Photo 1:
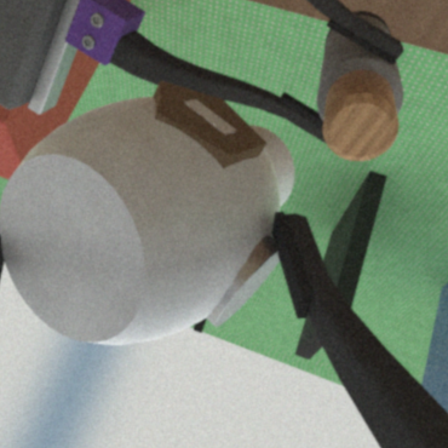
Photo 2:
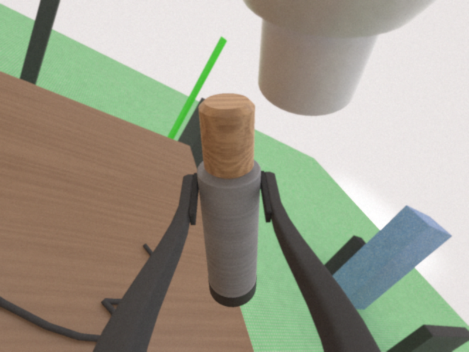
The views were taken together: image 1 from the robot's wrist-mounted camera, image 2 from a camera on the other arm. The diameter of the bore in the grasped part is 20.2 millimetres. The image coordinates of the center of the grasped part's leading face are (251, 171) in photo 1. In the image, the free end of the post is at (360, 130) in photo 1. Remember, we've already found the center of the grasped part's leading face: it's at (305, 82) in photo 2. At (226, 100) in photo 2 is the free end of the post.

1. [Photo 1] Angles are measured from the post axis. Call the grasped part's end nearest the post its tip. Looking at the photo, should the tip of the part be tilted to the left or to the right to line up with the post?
To the left.
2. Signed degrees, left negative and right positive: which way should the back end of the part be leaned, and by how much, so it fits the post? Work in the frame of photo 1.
+19°
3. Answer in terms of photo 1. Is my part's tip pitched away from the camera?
Yes.
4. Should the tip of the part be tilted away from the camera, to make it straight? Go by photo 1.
No
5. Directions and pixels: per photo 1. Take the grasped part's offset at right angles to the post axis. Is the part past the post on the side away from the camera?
Yes
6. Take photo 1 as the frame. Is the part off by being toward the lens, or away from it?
Away from the lens, 10.9 mm.
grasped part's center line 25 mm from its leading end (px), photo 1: (204, 191)
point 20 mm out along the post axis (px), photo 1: (360, 160)
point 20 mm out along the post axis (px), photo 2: (224, 34)
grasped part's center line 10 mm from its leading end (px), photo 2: (314, 46)
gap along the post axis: 11.1 mm
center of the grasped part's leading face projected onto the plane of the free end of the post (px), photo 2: (300, 123)
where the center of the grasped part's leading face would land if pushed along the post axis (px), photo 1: (256, 155)
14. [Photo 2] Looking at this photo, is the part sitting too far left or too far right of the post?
It's sitting too far right.
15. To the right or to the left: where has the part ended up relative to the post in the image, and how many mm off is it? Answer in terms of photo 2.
To the right, 22.7 mm
